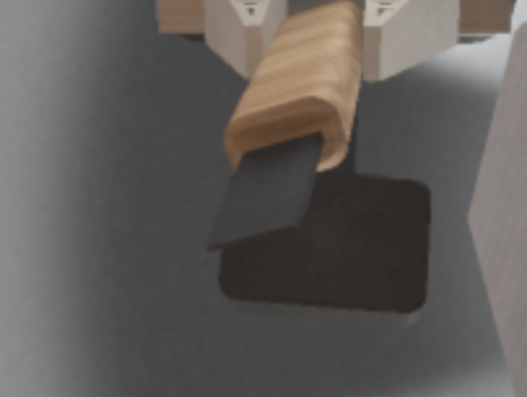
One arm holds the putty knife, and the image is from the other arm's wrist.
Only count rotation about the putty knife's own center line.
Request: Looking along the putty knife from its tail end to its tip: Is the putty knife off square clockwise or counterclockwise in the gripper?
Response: clockwise
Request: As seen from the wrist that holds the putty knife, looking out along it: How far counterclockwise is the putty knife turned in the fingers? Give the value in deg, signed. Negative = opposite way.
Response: -18
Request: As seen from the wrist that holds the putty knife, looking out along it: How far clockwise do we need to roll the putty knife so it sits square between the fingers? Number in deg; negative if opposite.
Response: -18
